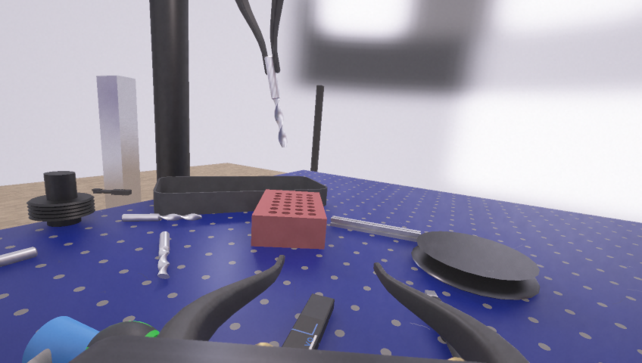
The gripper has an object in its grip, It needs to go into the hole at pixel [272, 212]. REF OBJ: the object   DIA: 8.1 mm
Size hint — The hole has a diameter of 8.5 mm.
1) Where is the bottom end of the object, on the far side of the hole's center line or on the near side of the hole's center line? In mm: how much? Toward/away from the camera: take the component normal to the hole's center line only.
Hard to tell from this view: somewhere between 6.0 mm to the near side and 8.0 mm to the far side. A closer look or another angle would help.

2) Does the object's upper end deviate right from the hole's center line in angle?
no

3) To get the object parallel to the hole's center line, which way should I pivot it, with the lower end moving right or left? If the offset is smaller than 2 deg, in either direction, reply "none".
left
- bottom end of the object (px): (284, 147)
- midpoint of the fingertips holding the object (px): (273, 74)
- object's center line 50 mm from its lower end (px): (274, 90)
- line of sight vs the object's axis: 85 deg
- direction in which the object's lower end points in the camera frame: [0.13, 0.96, 0.23]
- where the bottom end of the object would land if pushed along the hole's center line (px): (280, 213)
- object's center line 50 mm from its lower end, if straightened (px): (287, 90)
